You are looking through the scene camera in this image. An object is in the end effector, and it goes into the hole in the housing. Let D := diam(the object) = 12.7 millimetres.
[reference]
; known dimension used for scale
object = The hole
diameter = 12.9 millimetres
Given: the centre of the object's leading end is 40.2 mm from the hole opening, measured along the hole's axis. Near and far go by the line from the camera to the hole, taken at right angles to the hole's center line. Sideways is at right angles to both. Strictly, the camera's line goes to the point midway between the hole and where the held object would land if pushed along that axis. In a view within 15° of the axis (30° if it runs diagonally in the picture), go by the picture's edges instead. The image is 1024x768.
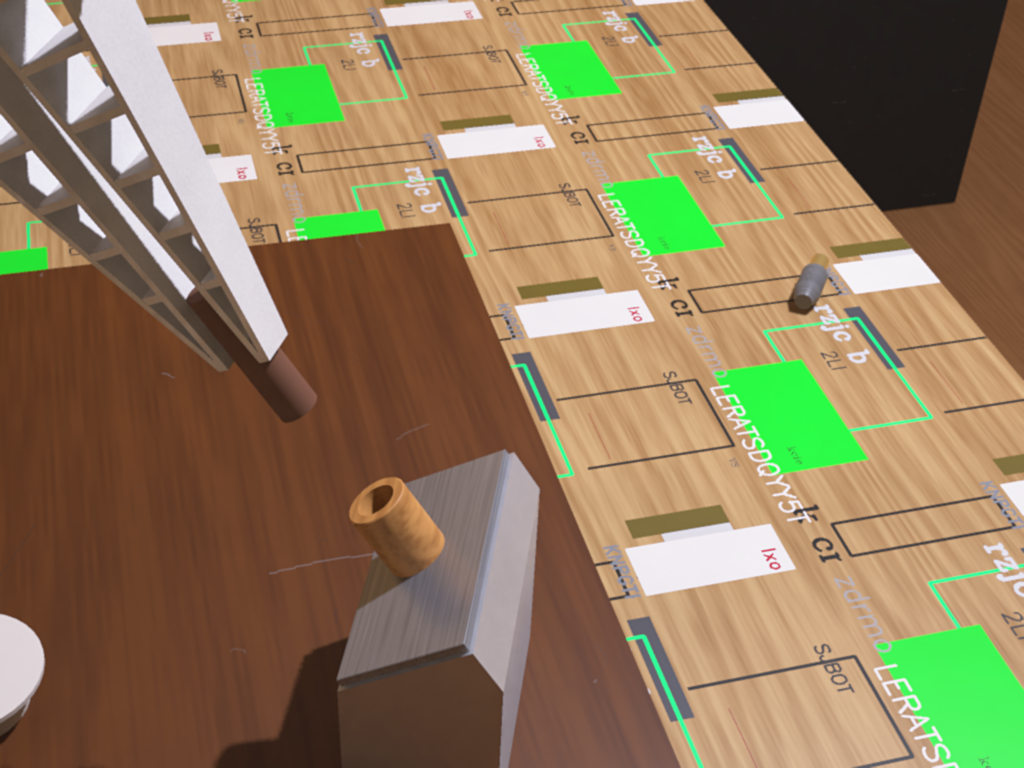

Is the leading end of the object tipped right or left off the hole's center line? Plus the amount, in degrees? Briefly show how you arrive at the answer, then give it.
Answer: Leading end at [298, 407]
10 mm back along its center line: [279, 383]
If it were straight, that would be at [279, 383]
The difference has a component of 0.0 px left
At about 3.47 px/mm, that's 0.0 / 3.47 = 0.0 mm
Its tail end leans asin(0.0 / 10) = 0° that way
Answer: 0 degrees
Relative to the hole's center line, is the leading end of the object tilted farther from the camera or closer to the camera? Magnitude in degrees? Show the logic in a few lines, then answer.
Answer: If it were straight, the object would be seen about 65° from end-on
It's seen about 65° from end-on
Its tail end leans 65 - 65 = 0°
Answer: 0 degrees
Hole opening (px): [375, 500]
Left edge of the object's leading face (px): [281, 420]
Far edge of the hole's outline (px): [369, 492]
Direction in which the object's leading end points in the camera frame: [0.49, 0.72, 0.49]
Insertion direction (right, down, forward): [0.49, 0.72, 0.49]
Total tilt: 0 degrees
